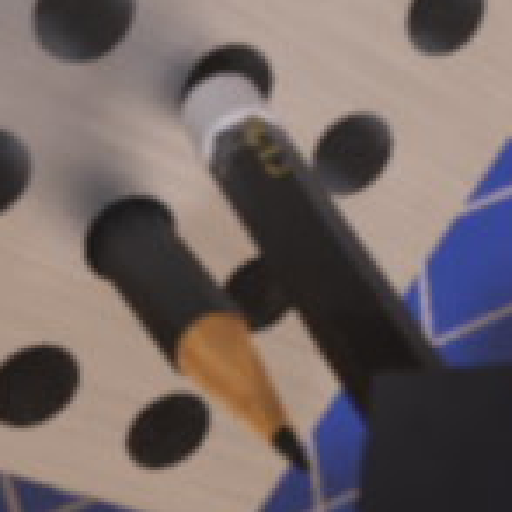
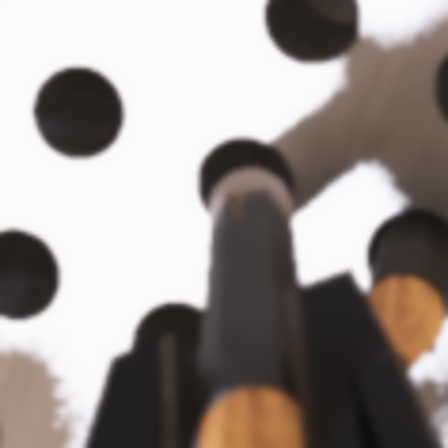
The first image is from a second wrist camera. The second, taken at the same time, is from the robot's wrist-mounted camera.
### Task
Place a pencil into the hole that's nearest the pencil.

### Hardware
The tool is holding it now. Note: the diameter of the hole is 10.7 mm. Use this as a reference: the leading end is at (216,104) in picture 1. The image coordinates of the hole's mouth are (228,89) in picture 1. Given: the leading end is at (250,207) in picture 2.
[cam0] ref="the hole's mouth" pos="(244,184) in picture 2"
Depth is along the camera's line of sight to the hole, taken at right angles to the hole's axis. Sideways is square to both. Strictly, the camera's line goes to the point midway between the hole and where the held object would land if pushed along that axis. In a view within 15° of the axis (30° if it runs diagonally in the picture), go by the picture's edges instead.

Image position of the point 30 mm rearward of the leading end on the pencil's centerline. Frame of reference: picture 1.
(332,281)

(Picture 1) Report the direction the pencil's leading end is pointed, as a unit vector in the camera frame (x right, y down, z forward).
[-0.43, -0.51, 0.74]

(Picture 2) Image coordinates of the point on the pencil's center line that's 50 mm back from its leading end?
(254,365)

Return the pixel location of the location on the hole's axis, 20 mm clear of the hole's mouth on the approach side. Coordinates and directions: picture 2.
(213,226)

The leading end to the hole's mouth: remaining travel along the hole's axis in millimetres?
1.9 mm

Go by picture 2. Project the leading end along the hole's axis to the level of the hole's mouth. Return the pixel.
(253,203)

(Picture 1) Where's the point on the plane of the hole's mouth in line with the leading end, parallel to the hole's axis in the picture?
(209,96)

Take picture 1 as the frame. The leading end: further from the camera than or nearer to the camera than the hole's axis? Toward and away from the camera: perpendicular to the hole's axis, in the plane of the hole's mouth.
nearer

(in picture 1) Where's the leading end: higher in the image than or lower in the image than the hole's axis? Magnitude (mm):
lower, 2.0 mm

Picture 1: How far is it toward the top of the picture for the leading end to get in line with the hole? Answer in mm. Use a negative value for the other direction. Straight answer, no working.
2.0

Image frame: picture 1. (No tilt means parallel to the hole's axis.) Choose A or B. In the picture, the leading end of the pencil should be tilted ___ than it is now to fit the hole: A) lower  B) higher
A

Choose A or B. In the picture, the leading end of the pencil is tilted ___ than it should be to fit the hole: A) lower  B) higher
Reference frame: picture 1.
B

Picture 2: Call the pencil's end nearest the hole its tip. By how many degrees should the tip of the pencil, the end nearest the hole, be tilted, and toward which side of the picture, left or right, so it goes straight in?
8° to the right

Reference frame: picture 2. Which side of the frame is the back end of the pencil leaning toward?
Right

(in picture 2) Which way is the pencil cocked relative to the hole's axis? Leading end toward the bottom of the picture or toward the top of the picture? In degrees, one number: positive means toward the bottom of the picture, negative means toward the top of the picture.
-1

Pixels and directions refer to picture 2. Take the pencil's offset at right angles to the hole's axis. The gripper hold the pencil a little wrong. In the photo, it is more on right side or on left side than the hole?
Right side
